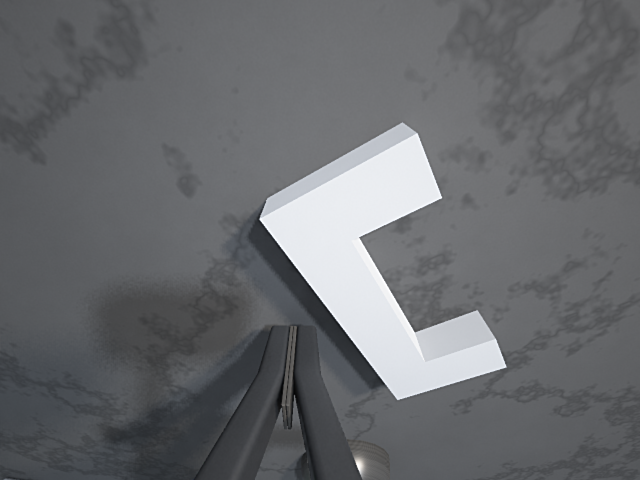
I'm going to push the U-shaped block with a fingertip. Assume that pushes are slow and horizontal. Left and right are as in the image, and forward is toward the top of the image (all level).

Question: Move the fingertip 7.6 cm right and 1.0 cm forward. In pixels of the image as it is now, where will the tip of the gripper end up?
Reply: (479, 321)

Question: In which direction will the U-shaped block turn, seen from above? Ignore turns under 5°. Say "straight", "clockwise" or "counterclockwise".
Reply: counterclockwise

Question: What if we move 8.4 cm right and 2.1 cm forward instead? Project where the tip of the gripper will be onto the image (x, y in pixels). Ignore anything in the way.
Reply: (508, 300)

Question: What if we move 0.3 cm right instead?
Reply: (300, 337)

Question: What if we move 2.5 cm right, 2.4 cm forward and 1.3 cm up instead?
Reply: (360, 319)
